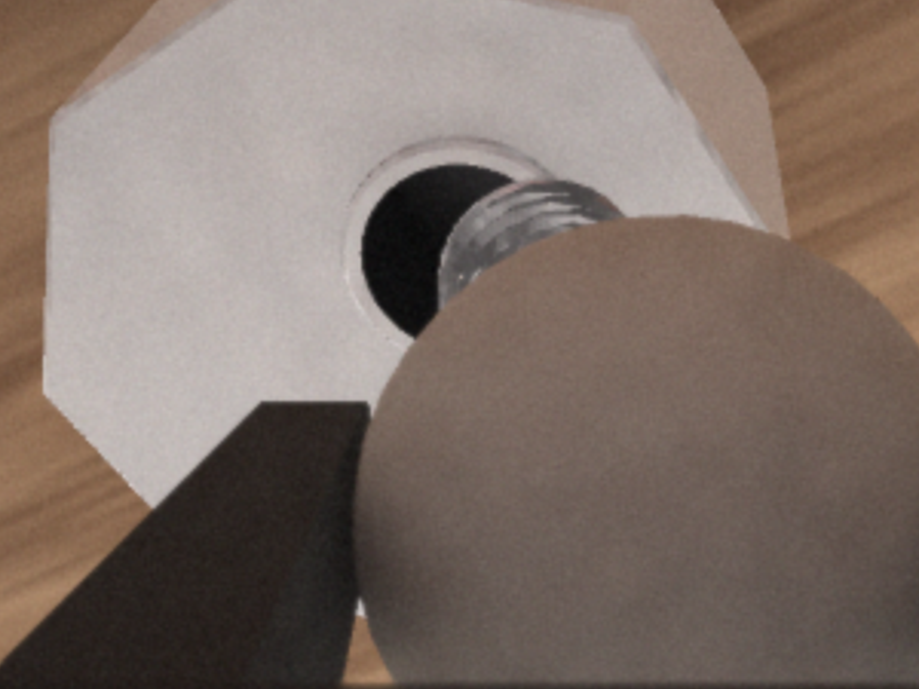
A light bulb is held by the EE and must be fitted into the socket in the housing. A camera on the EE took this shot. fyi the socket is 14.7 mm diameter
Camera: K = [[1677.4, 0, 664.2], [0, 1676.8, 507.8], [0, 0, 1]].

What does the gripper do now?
Swing the light bulb's rear end 14 degrees left and 4 degrees away from the camera, pivoting on its leading end. Move the light bulb 5.2 mm left and 4.9 mm away from the camera. Then slide it straight in.
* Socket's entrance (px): (463,262)
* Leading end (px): (540,274)
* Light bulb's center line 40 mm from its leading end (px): (710,620)
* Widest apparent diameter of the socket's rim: 208 px
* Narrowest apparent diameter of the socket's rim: 186 px
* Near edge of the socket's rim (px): (481,166)
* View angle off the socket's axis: 25 degrees
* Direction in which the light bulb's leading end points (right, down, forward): [-0.25, -0.51, 0.82]
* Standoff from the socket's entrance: 10.0 mm
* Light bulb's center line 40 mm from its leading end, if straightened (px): (484,647)
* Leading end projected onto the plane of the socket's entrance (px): (549,214)
